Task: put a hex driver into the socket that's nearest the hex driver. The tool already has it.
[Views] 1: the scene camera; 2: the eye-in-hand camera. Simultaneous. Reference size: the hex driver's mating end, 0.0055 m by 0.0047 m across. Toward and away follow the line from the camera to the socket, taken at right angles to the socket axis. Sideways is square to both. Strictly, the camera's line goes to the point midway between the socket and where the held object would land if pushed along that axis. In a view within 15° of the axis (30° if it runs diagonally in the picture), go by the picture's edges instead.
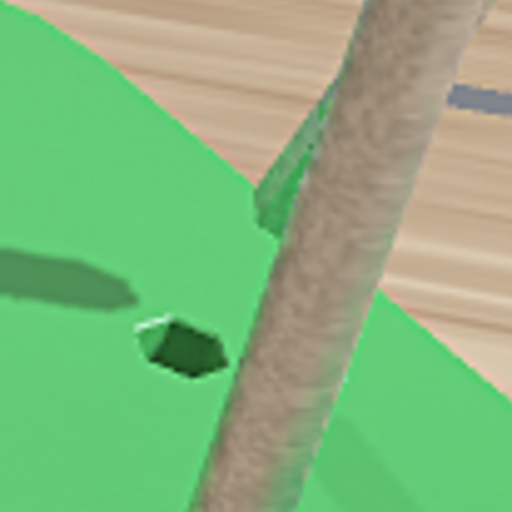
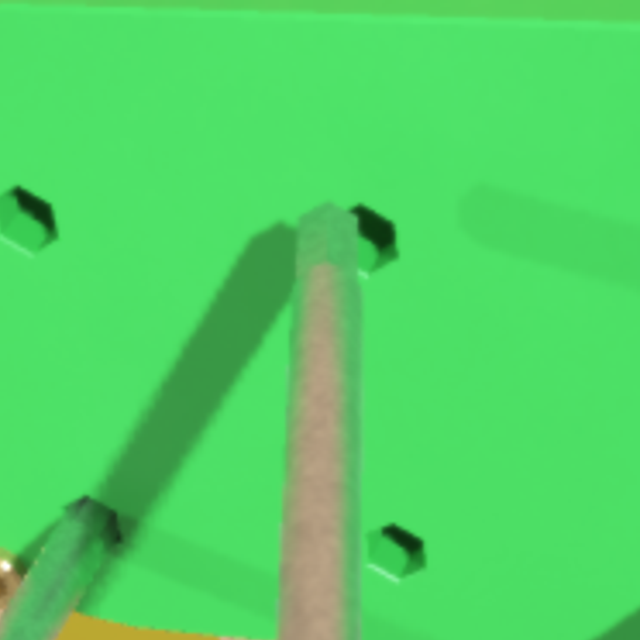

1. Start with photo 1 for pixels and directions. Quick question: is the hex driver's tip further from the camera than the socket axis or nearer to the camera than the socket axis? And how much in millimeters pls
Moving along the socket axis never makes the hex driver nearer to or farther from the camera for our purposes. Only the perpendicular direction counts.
further, 4.4 mm
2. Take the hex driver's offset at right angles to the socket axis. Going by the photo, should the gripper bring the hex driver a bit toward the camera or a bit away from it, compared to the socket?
A bit toward the camera, 4.4 mm.
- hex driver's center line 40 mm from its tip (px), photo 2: [321, 529]
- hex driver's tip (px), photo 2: [328, 230]
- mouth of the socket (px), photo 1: [181, 346]
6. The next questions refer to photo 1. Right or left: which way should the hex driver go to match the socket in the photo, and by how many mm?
Left, 3.7 mm
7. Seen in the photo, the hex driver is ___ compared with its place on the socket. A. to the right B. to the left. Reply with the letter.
A
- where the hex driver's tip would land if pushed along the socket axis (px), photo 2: [360, 175]
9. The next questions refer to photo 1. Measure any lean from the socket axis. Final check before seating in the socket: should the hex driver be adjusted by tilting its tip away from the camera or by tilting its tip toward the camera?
It should be adjusted by tilting its tip 10° toward the camera.
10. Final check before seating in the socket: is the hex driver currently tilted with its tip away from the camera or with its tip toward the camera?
It is tilted with its tip 10° away from the camera.
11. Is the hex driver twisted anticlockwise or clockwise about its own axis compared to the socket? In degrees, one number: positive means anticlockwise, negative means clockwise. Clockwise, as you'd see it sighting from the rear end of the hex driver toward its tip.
-5
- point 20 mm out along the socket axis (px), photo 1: [266, 94]
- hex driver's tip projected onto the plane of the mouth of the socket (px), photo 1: [246, 329]
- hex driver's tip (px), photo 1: [285, 219]
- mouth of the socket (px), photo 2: [363, 241]
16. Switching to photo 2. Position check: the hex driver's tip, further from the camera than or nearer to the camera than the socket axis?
nearer
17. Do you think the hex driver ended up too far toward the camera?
Yes
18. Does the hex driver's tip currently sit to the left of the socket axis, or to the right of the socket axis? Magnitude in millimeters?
left, 2.8 mm
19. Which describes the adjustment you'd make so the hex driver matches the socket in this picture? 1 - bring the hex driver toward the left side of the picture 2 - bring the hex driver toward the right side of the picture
2
